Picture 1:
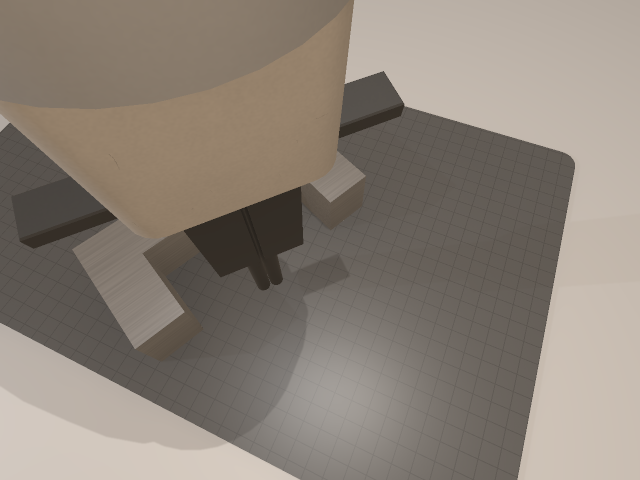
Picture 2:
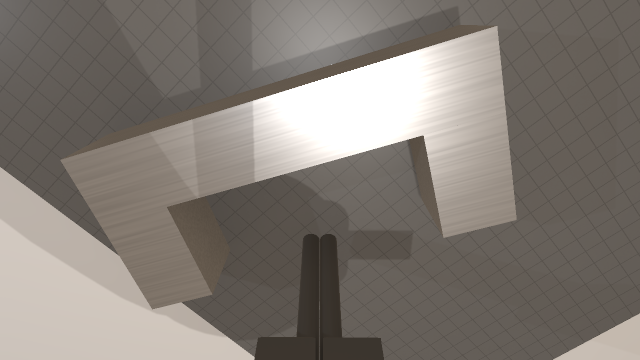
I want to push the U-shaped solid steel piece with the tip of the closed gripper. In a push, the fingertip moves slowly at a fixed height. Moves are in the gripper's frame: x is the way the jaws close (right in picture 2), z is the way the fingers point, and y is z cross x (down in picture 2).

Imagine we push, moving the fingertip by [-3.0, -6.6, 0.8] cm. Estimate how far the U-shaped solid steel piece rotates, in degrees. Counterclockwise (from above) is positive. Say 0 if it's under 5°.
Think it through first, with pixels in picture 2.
The push goes from [319, 246] to [236, 90].
In picture 2, it goes mostly up.
The center of mass is at [291, 154].
The push's line passes left of the center of mass.
Pushing up, left of the center of mass, turns it clockwise.
Answer: -17
